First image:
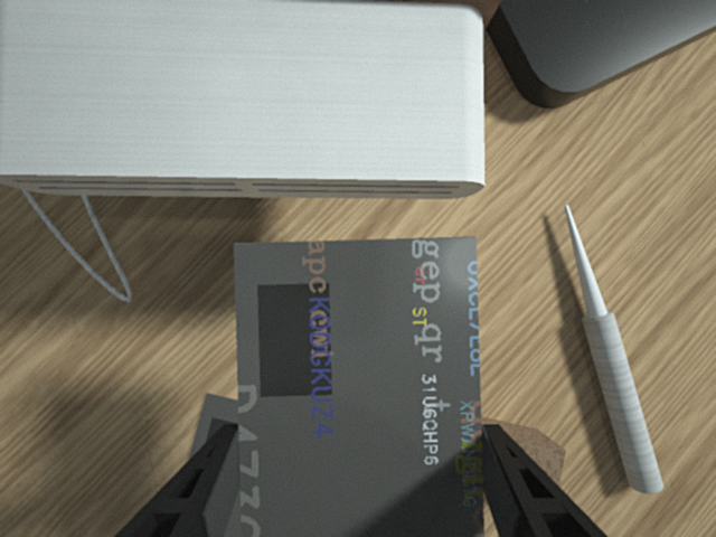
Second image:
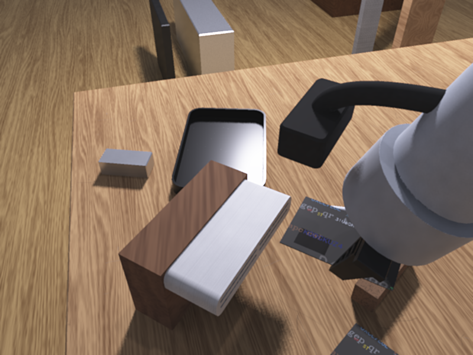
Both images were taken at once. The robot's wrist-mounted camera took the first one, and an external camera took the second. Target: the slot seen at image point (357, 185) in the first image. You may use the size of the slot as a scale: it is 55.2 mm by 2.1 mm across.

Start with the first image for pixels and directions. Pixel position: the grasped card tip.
x=355, y=239
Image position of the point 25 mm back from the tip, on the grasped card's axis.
x=358, y=351
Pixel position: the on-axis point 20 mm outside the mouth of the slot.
x=357, y=260
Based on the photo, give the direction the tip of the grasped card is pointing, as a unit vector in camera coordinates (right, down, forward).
[-0.03, -1.00, 0.00]
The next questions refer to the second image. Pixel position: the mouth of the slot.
x=274, y=223
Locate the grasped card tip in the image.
x=293, y=218
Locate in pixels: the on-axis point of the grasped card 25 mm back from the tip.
x=322, y=230
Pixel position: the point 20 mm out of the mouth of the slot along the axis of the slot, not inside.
x=296, y=232
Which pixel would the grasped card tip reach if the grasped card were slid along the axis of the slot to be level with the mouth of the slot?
x=275, y=211
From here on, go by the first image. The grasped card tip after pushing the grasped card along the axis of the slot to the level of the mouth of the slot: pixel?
x=355, y=168
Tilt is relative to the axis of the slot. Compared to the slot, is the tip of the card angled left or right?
Left.
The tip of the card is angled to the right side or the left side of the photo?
It is angled to the left side.
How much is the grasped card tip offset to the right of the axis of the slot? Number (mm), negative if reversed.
-0.5
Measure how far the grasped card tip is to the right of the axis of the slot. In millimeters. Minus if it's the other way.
-0.5
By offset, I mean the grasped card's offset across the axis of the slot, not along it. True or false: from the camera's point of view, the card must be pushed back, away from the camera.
True
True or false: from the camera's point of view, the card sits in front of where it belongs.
True
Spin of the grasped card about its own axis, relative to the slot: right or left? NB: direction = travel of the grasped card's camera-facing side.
Left
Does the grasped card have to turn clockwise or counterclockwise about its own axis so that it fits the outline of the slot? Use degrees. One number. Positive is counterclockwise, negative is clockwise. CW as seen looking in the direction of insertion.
-2.9
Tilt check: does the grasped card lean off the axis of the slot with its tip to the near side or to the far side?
Near side
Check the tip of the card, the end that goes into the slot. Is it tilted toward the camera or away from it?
Toward the camera
